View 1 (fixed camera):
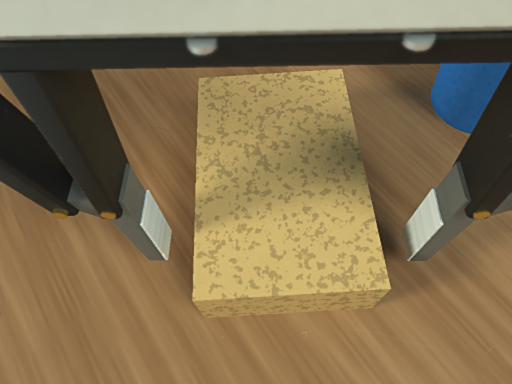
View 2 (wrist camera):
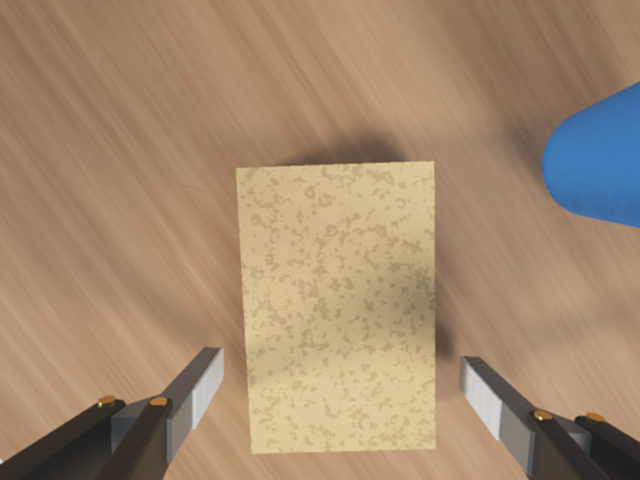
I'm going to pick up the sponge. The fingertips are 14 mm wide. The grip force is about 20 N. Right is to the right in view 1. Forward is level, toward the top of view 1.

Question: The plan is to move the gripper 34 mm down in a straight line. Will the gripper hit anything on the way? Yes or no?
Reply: Yes
